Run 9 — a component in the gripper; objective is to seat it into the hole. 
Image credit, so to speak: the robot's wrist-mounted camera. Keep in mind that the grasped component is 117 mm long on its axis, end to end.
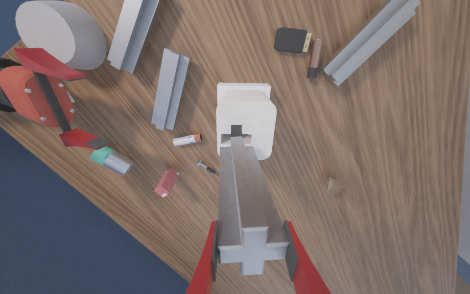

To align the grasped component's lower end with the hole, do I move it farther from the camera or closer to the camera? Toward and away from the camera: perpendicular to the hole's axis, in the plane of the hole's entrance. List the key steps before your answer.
Tip at (236, 151), hole at (236, 139)
Gap along the axis ≈ 21.6 mm
Pushed straight in, it lands at (236, 142)
Its miss has a component of 3.6 px farther from the camera
Scale that way ≈ 0.75 px/mm
Offset = 3.6 / 0.75 = 4.8 mm
Final answer: closer
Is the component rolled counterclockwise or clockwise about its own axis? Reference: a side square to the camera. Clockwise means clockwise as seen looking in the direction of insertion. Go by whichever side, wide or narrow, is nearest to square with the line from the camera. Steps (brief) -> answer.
Across its tip, its midline runs from (221, 151) to (251, 150)
Square to the camera, that would run from (221, 153) to (251, 148)
So it's rolled about 9° clockwise
Final answer: clockwise
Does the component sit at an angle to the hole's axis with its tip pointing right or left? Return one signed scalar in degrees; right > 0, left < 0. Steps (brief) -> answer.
Tip at (236, 151)
50 mm back along its center line: (240, 177)
If it were straight, that would be at (236, 179)
The difference has a component of 4.1 px right
At about 1.18 px/mm, that's 4.1 / 1.18 = 3.5 mm
Its tail end leans asin(3.5 / 50) = 4° that way, so its tip points left
Final answer: -4
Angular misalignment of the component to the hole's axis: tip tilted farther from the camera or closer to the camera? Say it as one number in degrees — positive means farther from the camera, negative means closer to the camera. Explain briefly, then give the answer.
If it were straight, the component would be seen about 29° from end-on
It's seen about 27° from end-on
Its tail end leans 29 - 27 = 2° closer to the camera, so its tip points farther from the camera
Final answer: 2
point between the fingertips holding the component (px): (250, 230)
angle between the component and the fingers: 4 deg
